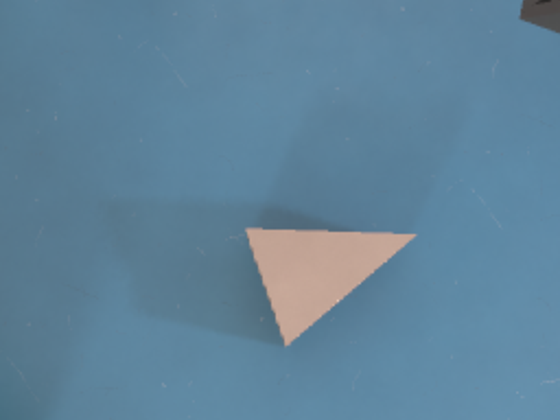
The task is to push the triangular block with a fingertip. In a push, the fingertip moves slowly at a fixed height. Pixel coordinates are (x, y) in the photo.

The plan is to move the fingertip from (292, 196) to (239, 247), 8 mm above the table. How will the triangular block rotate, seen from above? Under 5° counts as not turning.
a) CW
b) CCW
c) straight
b
